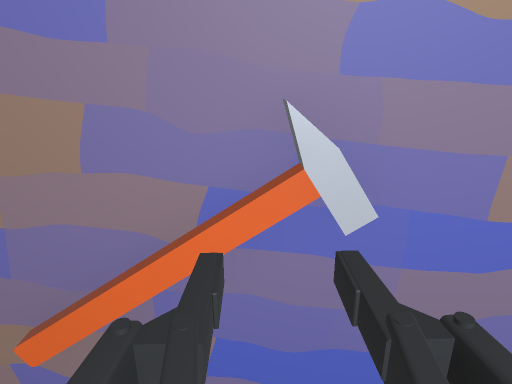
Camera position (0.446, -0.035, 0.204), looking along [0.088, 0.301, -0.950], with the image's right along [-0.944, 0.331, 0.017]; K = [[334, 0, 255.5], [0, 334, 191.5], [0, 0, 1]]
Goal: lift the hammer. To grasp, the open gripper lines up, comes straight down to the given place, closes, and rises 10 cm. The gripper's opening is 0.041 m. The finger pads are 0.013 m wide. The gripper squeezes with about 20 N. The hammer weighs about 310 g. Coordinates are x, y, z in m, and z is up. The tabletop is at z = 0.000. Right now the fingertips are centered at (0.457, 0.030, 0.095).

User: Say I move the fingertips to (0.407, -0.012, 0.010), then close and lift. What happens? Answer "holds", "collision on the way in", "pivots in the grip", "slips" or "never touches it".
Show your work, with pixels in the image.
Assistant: Open fingertips: (292, 100) and (365, 99)
Their height above the table: 0.010 m
Way in: a finger hits the hammer at (294, 108).
Answer: collision on the way in

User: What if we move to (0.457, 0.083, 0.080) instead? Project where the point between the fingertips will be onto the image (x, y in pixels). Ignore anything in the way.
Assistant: (312, 344)

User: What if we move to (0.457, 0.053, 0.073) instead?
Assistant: (290, 283)
